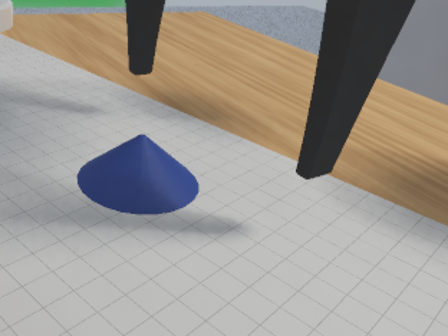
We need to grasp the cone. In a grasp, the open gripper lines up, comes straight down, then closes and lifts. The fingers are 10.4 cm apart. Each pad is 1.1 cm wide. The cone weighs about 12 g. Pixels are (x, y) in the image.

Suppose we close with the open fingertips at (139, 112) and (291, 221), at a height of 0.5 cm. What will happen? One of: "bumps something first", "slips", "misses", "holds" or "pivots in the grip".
misses
